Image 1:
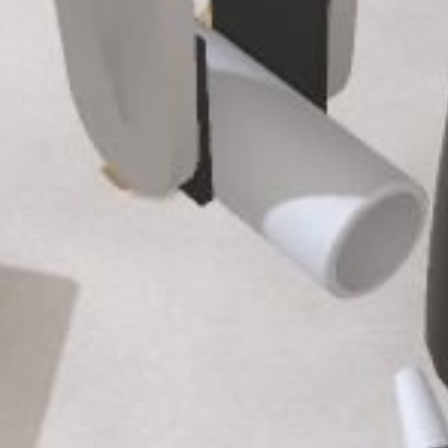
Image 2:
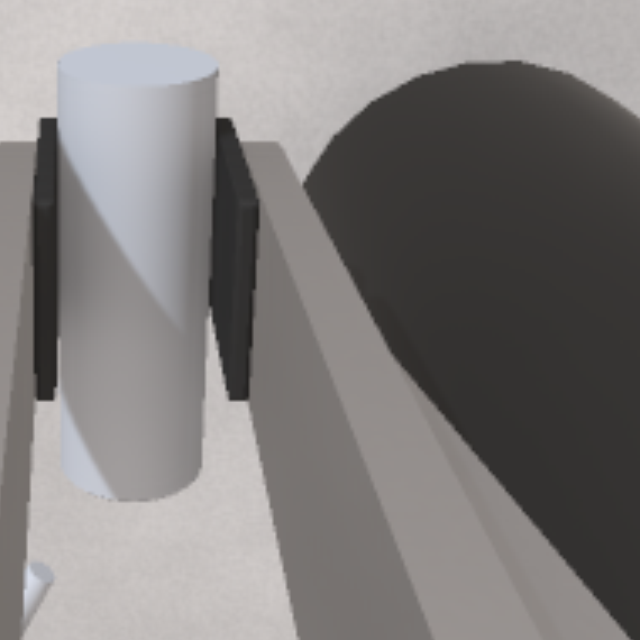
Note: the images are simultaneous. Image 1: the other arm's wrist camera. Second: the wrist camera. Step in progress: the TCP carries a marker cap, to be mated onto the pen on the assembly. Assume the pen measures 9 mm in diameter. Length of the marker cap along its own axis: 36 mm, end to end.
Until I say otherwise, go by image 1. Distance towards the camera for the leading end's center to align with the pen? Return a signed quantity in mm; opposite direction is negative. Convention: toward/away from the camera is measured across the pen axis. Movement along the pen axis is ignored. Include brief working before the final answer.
Image 1: leading end at [379, 242], pen at [410, 377]
Image 2: leading end at [130, 463], pen at [42, 571]
Let g be the gap along the axis, d the offset away from image 1's camera, and s the offset to the right in image 1
s ≈ 0.8 mm
In image 1 it looks 12.3 mm out along the axis: 0.77 g - 0.64 d = 12.3
In image 2 it looks 12.0 mm out along the axis: 0.85 g + 0.52 d + 0.05 s = 12.0
Solving: g = 14.9 mm, d = -1.3 mm
So: -1.3

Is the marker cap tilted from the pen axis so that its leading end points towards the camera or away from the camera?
away

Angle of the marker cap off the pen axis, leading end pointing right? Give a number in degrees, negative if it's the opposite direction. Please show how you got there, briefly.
Leading end at [379, 242]
20 mm back along its center line: [235, 129]
If it were straight, that would be at [335, 100]
The difference has a component of 103.2 px left
At about 10.53 px/mm, that's 103.2 / 10.53 = 9.8 mm
Its rear end leans asin(9.8 / 20) = 29° that way, so its leading end points right
So: +29
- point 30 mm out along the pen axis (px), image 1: [340, 146]
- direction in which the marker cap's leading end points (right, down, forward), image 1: [0.65, 0.61, -0.46]
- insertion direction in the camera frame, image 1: [0.17, 0.78, -0.60]
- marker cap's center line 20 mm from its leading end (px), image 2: [134, 256]
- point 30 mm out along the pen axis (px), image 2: [217, 320]
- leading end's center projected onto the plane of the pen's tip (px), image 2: [46, 584]
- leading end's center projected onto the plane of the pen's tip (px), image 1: [416, 365]
